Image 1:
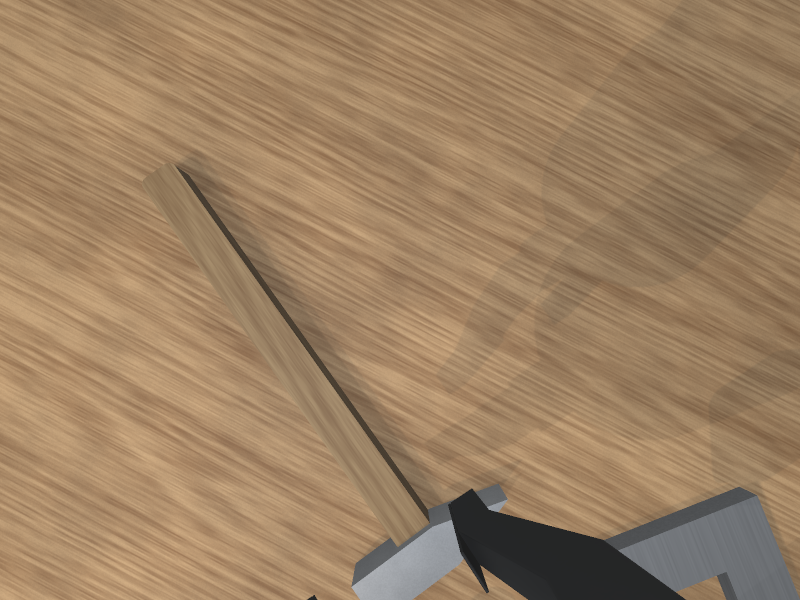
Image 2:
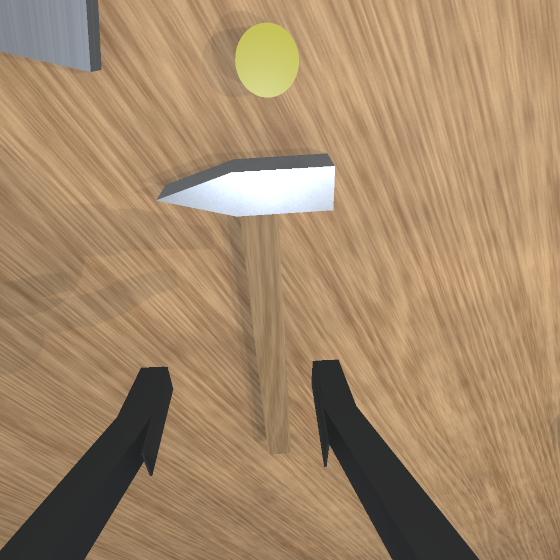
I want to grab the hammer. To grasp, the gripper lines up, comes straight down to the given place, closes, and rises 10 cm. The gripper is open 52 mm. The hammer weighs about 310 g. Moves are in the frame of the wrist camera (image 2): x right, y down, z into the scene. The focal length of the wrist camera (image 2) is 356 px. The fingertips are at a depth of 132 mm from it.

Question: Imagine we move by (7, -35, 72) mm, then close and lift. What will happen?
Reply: The fingers miss it, and close on air.

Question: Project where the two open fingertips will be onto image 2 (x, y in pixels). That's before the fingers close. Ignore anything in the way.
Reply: (221, 280) and (312, 278)

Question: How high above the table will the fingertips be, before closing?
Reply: 21 mm

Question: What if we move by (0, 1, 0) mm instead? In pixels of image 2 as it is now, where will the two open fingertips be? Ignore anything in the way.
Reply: (170, 379) and (311, 373)

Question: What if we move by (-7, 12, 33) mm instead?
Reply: (176, 384) and (290, 379)

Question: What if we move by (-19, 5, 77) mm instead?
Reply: (178, 350) and (268, 347)

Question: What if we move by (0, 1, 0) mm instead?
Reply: (170, 380) and (311, 375)
